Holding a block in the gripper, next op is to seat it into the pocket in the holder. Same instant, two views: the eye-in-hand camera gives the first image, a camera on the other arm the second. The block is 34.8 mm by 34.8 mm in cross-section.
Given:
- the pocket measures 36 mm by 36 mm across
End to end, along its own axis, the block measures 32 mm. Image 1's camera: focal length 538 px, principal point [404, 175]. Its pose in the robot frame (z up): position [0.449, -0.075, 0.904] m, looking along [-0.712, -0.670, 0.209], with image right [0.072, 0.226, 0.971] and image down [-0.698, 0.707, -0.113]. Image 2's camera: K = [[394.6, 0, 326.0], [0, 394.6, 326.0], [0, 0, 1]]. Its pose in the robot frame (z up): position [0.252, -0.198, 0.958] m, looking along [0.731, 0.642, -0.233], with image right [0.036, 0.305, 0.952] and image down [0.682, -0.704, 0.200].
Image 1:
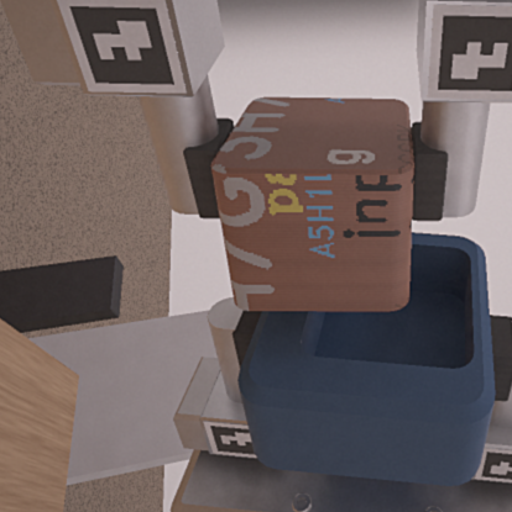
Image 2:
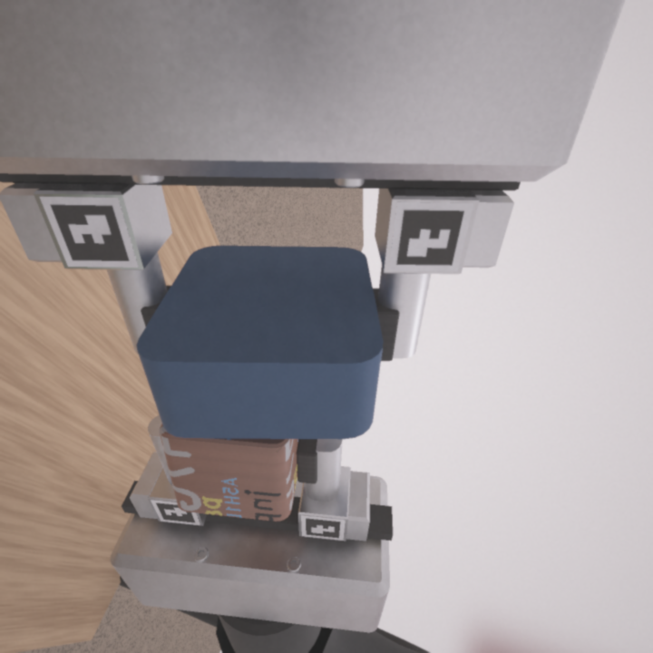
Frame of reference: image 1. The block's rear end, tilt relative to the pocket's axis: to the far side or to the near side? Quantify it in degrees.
6 degrees to the far side
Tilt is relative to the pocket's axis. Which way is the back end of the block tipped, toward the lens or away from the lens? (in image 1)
Away from the lens
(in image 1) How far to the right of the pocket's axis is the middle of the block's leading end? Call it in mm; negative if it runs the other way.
-14.3
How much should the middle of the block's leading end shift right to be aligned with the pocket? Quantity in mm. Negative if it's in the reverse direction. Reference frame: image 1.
14.3
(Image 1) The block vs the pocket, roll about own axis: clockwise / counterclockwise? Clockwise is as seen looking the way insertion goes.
Counterclockwise
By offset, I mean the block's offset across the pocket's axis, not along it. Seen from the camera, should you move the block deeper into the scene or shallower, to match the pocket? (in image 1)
Shallower
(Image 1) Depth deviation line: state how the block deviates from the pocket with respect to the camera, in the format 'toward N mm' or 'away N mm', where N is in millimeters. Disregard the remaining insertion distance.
away 4.0 mm
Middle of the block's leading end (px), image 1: [328, 258]
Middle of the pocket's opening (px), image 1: [393, 295]
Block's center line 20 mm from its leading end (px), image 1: [324, 180]
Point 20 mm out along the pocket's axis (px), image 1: [395, 228]
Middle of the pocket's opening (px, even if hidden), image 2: [288, 371]
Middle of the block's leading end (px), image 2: [238, 396]
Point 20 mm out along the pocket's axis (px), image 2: [291, 418]
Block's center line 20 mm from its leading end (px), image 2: [243, 444]
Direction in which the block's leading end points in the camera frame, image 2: [0.03, -0.86, -0.51]
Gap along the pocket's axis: 8.3 mm
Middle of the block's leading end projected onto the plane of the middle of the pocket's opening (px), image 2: [235, 375]
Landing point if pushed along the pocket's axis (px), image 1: [330, 284]
